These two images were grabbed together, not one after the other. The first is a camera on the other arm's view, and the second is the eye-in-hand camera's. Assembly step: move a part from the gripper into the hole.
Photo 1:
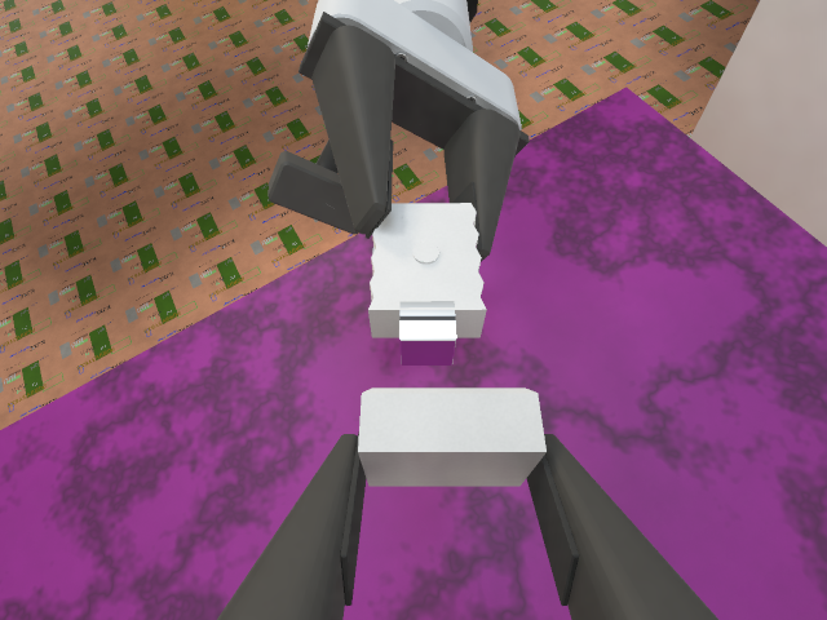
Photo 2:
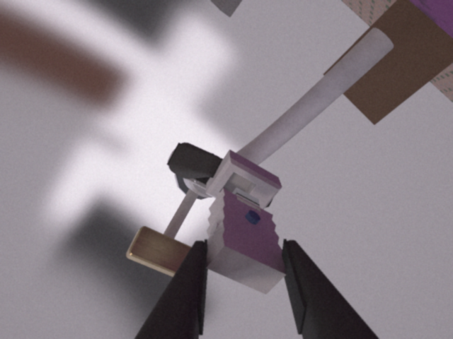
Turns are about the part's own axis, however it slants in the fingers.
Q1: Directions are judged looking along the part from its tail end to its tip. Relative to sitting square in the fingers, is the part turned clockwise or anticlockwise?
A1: Clockwise
